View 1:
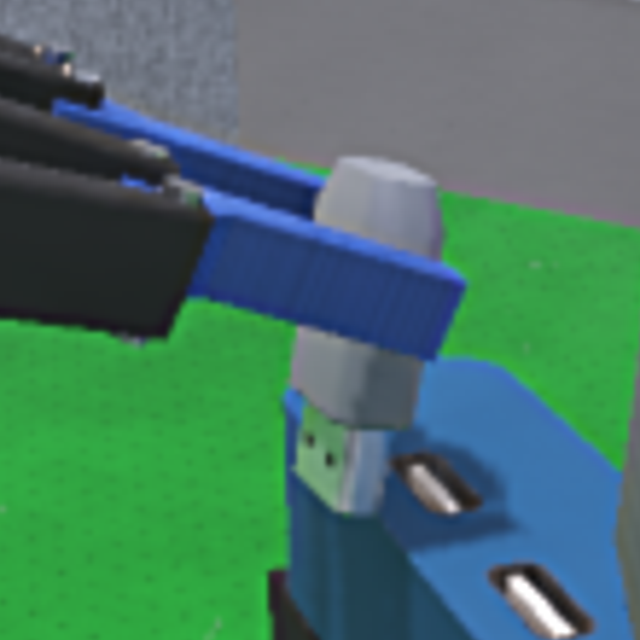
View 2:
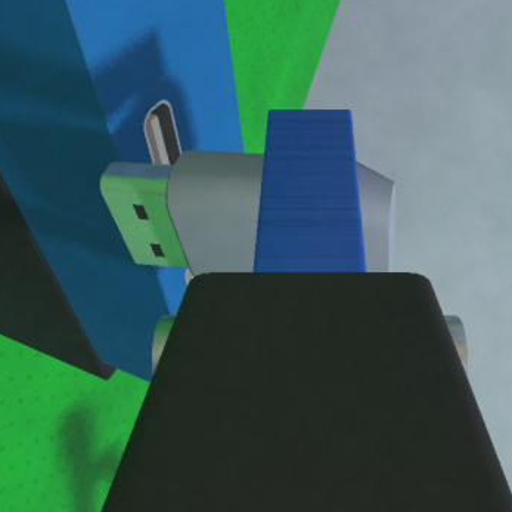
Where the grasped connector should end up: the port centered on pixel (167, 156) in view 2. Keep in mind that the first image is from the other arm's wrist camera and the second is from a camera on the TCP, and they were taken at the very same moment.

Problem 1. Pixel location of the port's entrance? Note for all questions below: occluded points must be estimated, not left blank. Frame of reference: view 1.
[434, 482]
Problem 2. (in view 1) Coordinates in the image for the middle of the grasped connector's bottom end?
[335, 491]
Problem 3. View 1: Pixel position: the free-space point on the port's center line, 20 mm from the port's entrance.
[434, 339]
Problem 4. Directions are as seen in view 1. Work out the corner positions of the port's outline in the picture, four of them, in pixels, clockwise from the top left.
[386, 458], [433, 451], [485, 507], [435, 515]
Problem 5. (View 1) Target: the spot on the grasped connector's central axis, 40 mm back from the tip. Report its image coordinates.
[384, 188]
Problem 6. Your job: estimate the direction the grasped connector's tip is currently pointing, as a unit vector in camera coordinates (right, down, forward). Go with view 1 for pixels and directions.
[-0.14, 0.95, 0.27]
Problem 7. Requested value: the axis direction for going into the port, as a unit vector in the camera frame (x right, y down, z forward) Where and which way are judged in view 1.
[0.03, 0.92, 0.39]
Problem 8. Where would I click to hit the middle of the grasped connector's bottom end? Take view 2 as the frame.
[126, 215]
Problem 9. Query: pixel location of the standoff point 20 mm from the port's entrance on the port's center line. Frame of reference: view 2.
[269, 184]
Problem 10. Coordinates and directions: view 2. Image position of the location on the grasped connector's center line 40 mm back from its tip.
[375, 235]
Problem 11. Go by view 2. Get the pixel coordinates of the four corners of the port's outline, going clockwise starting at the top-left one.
[142, 119], [166, 97], [187, 187], [167, 209]
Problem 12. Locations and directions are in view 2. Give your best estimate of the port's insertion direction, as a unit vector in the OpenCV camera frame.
[-0.91, -0.27, 0.30]
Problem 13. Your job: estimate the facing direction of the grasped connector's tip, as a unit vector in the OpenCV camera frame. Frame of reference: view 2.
[-0.97, -0.08, 0.21]
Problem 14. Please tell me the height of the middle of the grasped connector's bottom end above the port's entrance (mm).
1 mm
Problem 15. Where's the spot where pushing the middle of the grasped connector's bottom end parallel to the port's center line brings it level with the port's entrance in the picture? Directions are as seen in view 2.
[119, 213]
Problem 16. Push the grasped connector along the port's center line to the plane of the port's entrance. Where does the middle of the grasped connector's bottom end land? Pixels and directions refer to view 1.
[335, 500]
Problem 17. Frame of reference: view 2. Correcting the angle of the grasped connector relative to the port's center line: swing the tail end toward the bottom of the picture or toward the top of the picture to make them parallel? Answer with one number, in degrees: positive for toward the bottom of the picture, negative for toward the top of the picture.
+12
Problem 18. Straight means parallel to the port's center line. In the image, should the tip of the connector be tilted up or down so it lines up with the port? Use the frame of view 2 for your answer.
up
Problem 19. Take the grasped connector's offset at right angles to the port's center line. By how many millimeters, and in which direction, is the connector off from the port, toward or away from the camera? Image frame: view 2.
8 mm toward the camera
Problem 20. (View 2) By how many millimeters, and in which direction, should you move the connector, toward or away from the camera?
8 mm away from the camera
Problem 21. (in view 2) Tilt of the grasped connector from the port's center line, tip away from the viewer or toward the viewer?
Toward
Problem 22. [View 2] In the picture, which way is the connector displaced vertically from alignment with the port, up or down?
Down
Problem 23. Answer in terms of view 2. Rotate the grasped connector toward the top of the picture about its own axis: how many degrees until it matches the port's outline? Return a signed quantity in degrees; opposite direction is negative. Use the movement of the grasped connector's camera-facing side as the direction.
+1
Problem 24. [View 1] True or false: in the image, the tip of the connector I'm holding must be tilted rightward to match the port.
True
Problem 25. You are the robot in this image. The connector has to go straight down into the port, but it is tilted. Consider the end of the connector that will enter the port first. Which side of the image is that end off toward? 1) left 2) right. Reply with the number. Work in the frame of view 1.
1
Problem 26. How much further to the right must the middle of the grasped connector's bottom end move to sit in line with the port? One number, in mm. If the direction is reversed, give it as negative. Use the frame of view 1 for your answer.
+13
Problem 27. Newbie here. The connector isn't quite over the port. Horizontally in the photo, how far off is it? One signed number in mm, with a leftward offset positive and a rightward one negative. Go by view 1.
+13 mm
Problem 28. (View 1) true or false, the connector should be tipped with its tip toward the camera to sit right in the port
false
